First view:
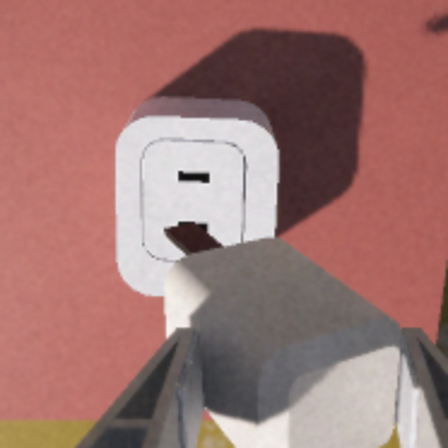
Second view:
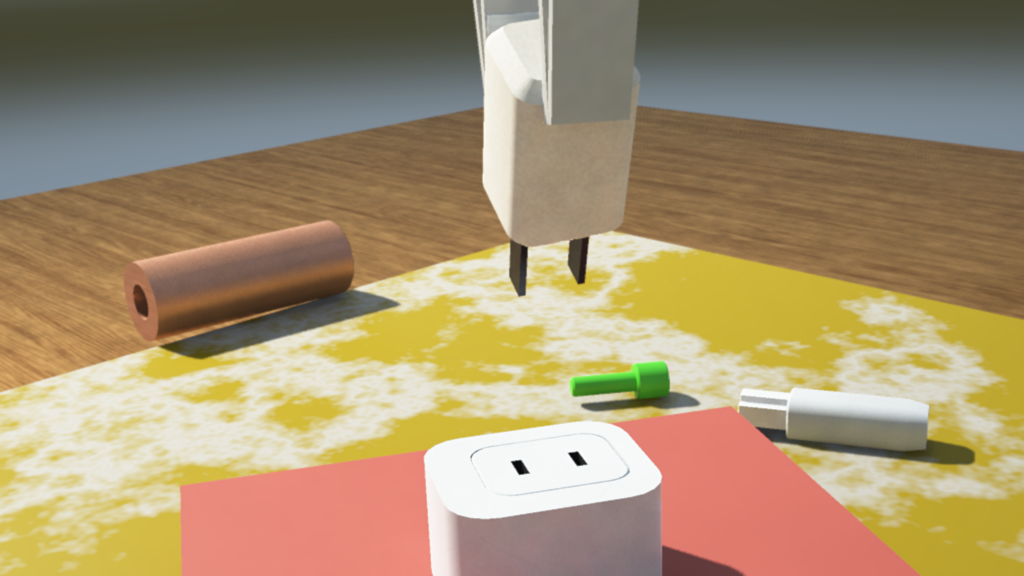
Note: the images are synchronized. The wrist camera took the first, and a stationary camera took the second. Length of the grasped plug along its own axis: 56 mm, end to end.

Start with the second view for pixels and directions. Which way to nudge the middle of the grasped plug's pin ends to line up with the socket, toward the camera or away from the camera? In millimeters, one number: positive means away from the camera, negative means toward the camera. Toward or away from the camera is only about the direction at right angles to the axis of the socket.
-1.5
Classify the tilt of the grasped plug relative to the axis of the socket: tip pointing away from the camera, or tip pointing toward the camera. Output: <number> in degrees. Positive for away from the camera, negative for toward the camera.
+26
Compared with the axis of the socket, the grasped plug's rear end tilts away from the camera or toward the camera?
toward
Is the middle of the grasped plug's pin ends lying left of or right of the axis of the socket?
right
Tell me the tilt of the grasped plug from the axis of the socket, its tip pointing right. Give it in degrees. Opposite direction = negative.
-4
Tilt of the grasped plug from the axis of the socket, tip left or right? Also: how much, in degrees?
left, 4 degrees
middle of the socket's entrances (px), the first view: (193,202)
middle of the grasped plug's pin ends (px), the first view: (180,258)
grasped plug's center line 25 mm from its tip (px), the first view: (240,314)
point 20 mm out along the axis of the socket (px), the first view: (190,229)
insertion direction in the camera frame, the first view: [-0.09, -0.34, 0.93]
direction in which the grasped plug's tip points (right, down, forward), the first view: [-0.52, -0.36, 0.77]
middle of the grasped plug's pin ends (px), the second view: (546,281)
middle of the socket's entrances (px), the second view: (549,462)
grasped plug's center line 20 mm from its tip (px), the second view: (551,205)
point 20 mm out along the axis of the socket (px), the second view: (546,375)
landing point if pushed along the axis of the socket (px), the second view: (552,459)
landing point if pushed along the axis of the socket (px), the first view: (188,197)
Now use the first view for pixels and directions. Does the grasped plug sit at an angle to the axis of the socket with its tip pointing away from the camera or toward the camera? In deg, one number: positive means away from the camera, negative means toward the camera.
0
